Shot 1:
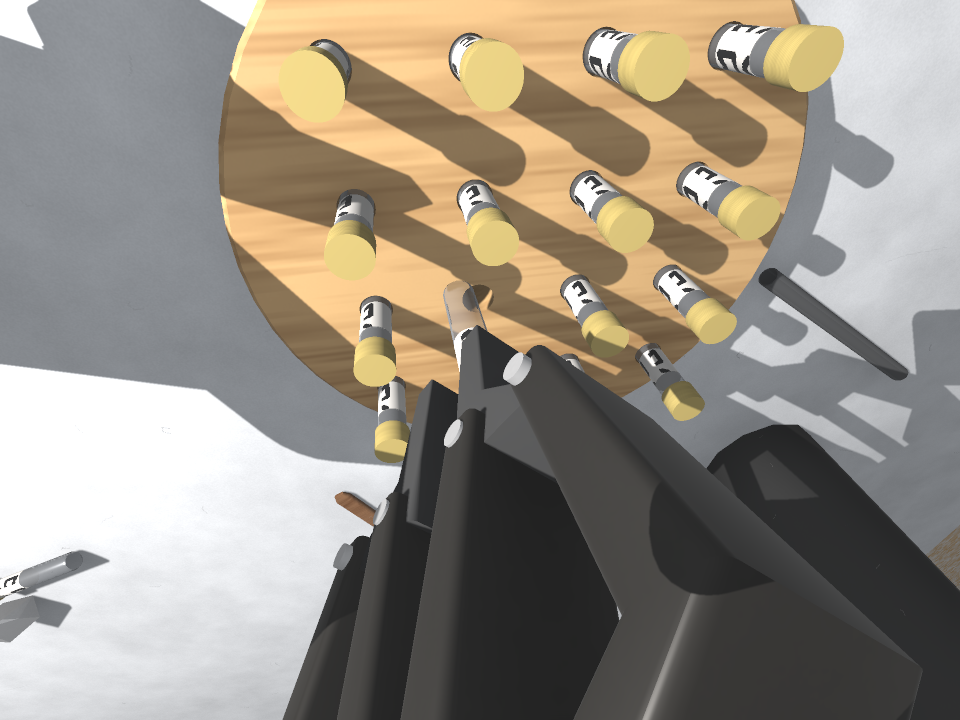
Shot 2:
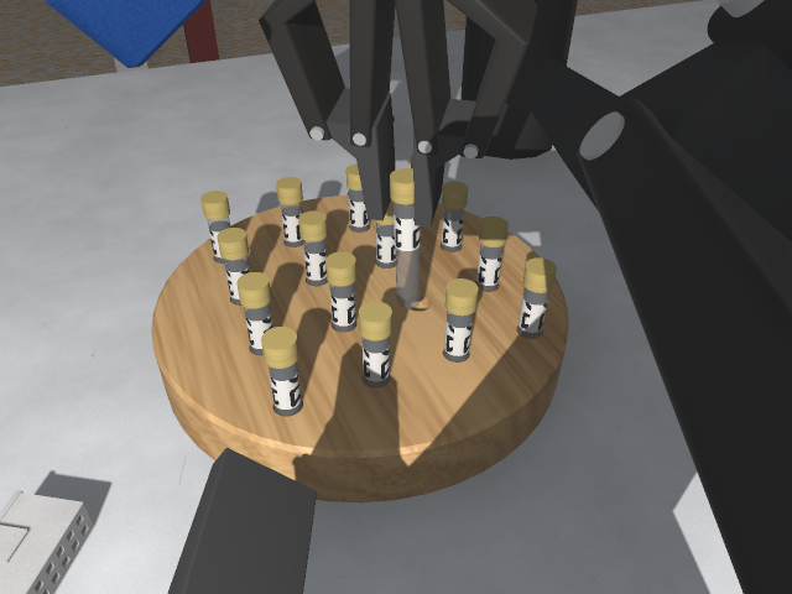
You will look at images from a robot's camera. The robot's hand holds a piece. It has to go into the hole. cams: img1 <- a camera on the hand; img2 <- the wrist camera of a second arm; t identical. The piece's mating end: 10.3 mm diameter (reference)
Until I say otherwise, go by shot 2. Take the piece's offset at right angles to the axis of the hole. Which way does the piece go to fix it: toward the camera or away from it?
Away from the camera, 11.1 mm.
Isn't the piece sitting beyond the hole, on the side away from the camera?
No
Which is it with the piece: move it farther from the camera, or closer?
Move it farther from the camera, 11.1 mm.
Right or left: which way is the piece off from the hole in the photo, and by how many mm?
Left, 4.3 mm
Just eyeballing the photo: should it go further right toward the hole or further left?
It should go further right.
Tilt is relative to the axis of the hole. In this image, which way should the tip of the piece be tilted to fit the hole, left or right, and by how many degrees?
Left, 2 degrees
